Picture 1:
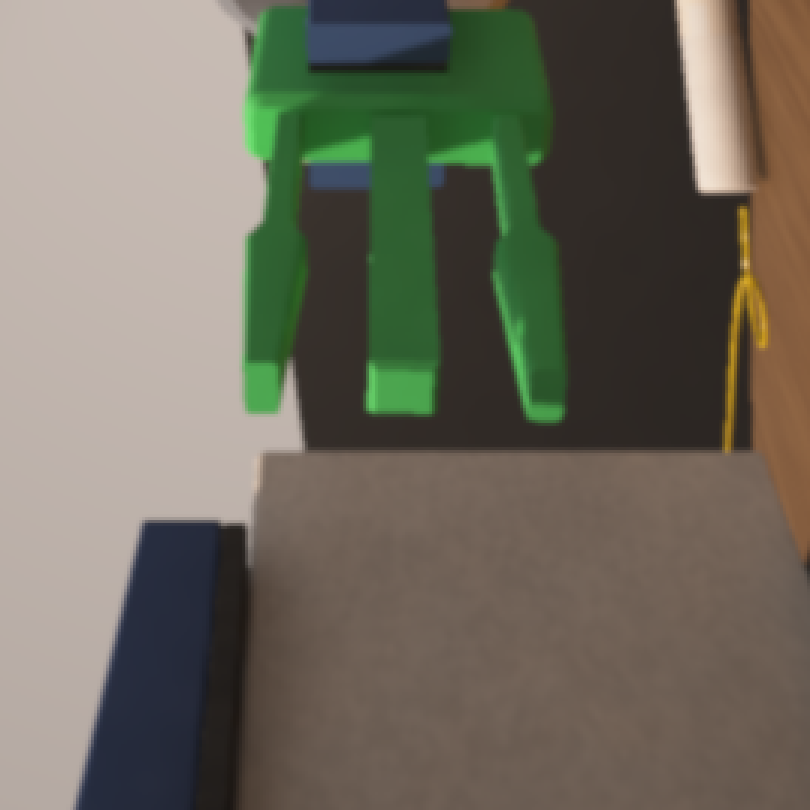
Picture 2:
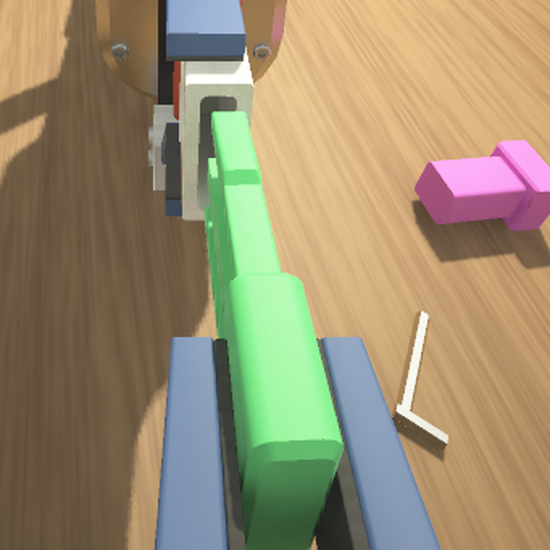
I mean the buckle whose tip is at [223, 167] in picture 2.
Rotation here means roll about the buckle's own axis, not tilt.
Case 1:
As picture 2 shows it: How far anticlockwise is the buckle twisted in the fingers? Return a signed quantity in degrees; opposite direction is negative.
0.0

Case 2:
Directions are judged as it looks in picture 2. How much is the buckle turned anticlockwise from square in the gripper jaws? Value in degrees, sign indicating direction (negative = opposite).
0.0
